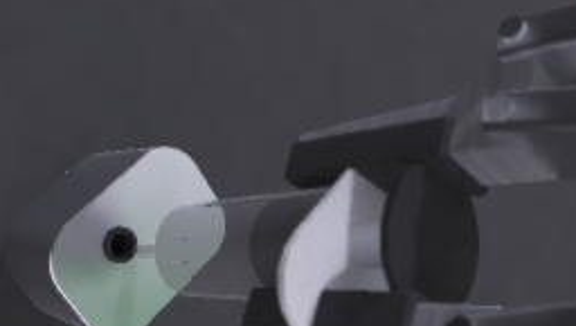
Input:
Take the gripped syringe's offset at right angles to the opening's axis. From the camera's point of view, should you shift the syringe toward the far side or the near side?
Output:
The near side
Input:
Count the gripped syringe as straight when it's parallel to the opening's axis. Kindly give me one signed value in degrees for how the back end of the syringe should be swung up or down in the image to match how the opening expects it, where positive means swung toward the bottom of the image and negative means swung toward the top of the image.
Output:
+6°
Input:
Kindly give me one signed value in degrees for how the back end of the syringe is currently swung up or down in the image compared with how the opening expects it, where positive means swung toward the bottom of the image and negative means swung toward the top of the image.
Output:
-6°
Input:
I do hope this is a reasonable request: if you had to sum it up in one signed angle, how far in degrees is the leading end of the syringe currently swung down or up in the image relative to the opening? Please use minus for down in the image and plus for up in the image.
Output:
-6°
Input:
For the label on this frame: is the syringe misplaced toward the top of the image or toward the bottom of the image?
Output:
Bottom
